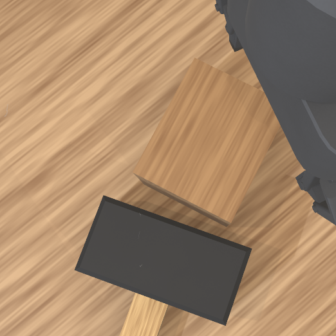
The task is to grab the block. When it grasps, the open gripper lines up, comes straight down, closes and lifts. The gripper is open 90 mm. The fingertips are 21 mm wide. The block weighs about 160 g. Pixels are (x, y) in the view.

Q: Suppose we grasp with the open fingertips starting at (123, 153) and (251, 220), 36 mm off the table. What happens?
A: It's held firmly, and lifts cleanly.
